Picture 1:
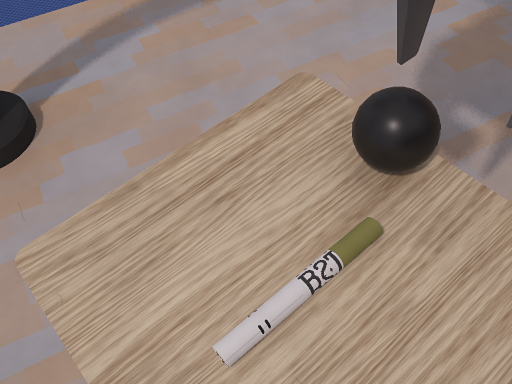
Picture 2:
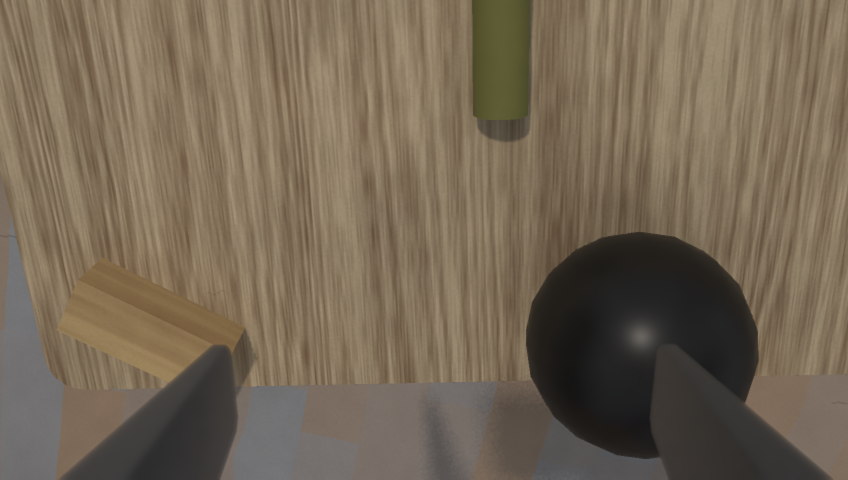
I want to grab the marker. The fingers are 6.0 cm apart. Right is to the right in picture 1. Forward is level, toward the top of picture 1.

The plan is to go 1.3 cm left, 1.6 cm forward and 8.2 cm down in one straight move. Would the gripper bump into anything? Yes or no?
No
